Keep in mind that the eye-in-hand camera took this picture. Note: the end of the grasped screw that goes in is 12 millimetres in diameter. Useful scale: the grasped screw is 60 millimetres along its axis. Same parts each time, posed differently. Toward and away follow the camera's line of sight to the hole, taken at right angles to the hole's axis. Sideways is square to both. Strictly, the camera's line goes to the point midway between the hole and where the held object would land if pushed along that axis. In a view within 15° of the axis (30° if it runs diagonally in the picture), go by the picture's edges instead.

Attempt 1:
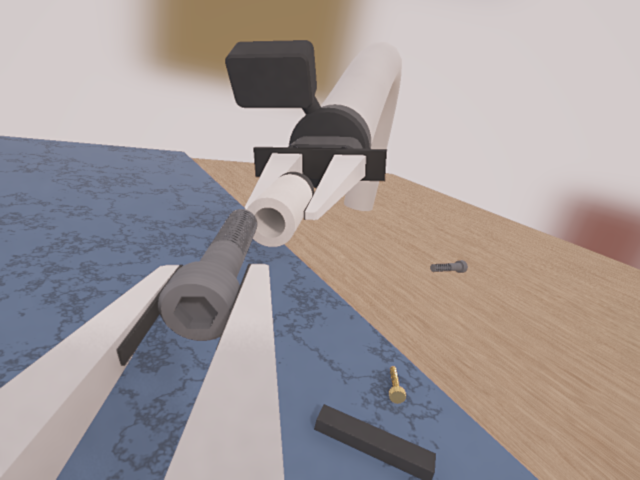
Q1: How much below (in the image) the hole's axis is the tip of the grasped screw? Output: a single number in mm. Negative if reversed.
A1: -0.5
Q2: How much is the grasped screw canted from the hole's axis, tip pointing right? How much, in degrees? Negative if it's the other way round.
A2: -10
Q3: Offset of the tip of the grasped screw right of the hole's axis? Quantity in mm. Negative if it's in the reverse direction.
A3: -9.8
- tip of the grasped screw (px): (242, 222)
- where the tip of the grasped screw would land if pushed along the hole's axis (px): (245, 220)

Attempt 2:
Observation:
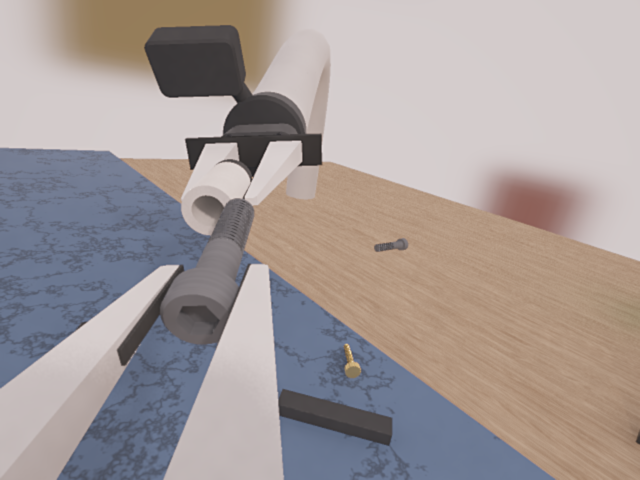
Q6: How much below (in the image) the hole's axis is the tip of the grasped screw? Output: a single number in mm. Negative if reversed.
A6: -0.3
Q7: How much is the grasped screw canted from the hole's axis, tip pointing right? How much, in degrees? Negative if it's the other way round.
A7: -1
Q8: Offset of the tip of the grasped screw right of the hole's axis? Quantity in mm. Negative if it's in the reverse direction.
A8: 12.4
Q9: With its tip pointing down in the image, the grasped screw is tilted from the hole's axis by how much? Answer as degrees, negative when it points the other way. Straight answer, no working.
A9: -5
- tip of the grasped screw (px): (239, 211)
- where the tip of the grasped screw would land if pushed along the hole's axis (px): (240, 210)

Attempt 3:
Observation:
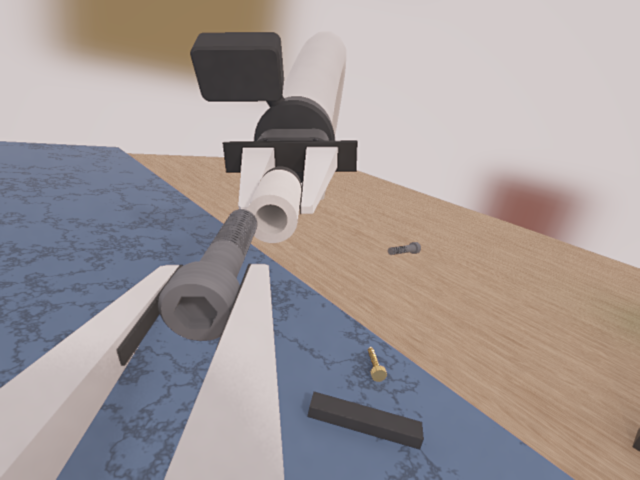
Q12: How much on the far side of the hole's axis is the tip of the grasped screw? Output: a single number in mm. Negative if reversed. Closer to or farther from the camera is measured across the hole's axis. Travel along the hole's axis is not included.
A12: 4.5
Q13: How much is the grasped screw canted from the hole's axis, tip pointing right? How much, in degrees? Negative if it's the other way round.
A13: 1
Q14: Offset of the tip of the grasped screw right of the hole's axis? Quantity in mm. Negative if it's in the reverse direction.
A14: -9.8
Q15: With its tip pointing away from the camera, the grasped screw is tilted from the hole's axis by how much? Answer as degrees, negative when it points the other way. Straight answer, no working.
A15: 2
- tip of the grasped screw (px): (242, 222)
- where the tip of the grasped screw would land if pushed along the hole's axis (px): (244, 220)

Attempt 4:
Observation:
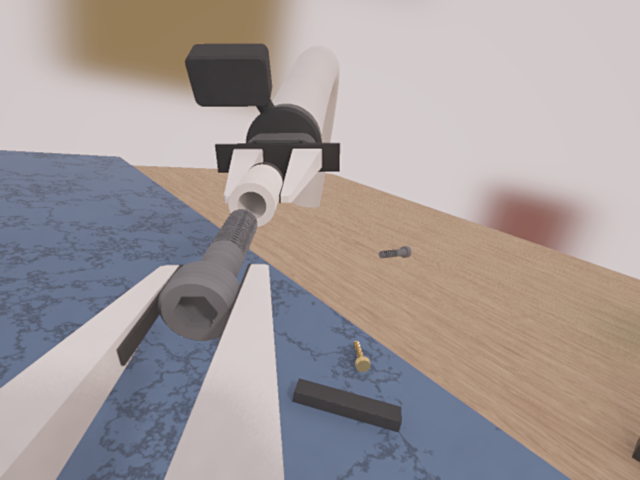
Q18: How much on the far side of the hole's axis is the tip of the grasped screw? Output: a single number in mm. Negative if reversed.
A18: 0.0
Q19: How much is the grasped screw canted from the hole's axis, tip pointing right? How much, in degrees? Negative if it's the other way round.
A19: 0
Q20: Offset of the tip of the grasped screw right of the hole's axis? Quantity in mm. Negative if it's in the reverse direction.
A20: 0.0
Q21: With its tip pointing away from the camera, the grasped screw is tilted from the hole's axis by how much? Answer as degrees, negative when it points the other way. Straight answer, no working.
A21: 0
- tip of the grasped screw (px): (242, 222)
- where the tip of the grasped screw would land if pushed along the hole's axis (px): (251, 205)

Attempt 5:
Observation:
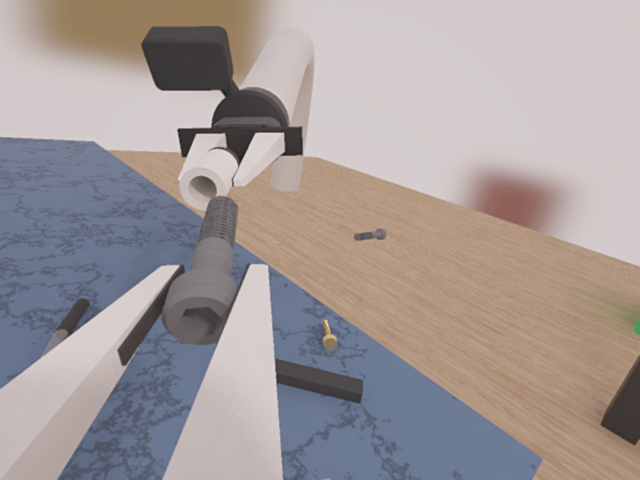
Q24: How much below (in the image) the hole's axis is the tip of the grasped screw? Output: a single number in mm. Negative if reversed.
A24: -2.1
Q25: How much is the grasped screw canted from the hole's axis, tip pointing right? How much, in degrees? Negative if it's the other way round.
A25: -5
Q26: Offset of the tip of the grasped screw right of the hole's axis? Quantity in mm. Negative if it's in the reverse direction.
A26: 15.3
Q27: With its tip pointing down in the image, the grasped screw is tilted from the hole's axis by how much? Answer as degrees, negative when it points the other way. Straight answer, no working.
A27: -6
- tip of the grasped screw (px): (223, 208)
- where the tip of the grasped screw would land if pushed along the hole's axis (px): (236, 184)

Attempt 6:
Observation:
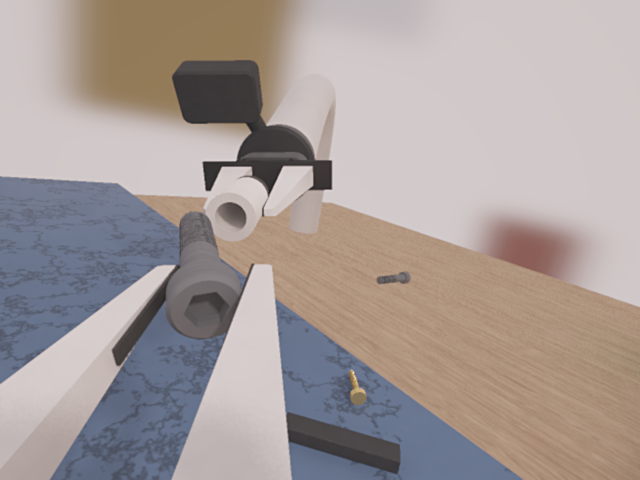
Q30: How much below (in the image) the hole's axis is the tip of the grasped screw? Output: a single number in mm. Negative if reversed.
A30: 0.4
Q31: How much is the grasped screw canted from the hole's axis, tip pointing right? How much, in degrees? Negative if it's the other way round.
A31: -20
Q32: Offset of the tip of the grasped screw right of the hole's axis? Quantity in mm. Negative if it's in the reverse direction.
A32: -11.5
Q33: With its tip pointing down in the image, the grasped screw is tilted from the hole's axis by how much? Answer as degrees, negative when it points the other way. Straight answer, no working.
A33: -4
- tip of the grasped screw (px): (195, 225)
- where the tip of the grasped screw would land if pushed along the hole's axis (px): (202, 218)

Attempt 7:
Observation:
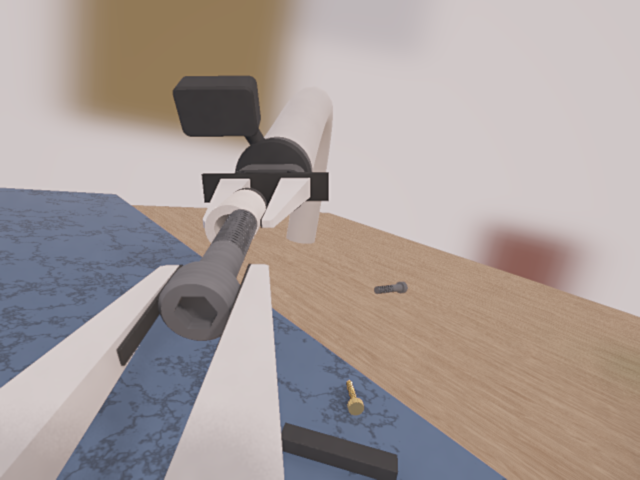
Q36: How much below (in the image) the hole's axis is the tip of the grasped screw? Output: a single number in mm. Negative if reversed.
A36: -5.2
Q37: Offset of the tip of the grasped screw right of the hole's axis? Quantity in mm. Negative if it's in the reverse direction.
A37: 7.6
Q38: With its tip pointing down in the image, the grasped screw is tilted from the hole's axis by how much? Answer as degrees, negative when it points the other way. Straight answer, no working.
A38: -6
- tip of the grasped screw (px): (242, 222)
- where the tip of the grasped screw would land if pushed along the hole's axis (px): (247, 217)
